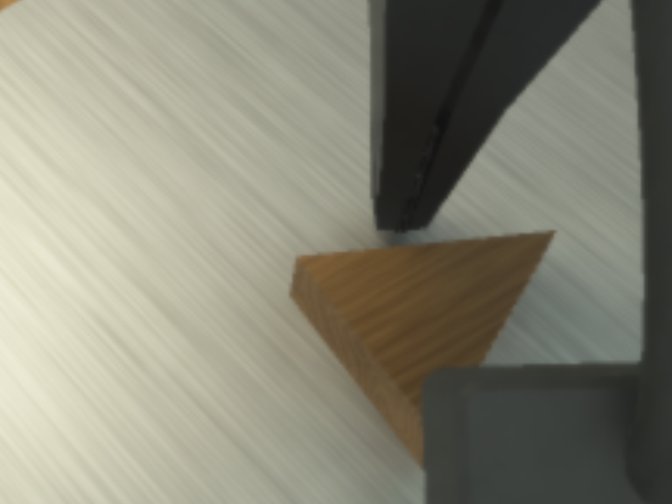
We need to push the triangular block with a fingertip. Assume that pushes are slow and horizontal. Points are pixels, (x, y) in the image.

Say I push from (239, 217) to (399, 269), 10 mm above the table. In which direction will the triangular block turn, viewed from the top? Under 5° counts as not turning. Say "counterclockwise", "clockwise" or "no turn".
no turn
